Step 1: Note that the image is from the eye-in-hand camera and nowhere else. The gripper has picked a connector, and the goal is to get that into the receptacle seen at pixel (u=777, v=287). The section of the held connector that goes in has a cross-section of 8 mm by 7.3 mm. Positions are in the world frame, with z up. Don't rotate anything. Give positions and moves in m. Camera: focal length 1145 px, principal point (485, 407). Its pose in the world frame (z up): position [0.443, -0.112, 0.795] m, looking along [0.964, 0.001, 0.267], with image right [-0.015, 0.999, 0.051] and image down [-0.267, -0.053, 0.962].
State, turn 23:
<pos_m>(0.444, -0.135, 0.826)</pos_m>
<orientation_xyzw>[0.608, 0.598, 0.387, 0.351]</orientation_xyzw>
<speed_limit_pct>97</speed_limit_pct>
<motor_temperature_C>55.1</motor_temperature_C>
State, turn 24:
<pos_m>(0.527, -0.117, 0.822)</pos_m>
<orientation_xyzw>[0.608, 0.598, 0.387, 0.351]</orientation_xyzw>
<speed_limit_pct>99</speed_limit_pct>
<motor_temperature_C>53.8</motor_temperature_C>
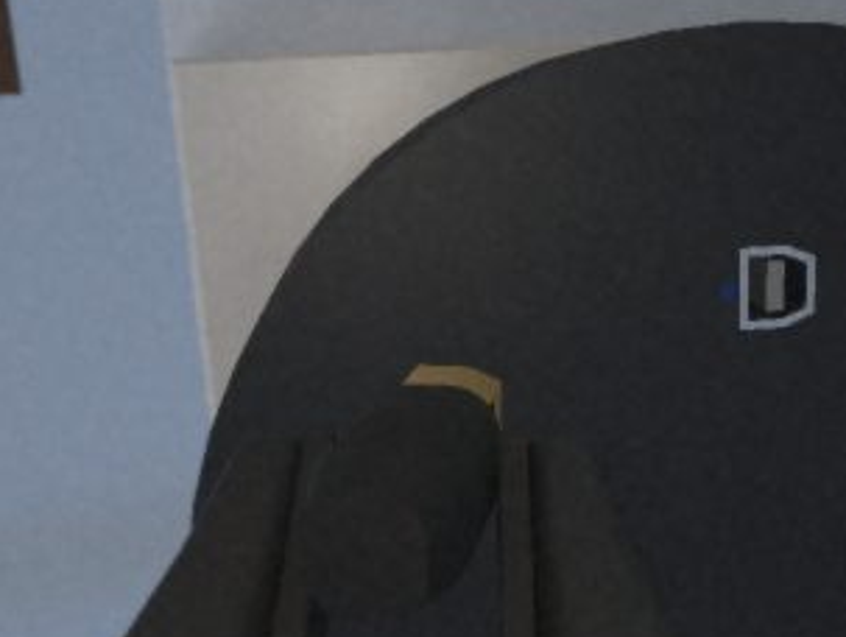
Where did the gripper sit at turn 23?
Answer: (0.444, -0.135, 0.826)
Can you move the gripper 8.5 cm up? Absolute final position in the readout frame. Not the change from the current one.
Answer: (0.527, -0.117, 0.907)
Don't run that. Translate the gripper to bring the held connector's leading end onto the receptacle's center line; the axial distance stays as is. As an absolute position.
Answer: (0.530, -0.074, 0.821)
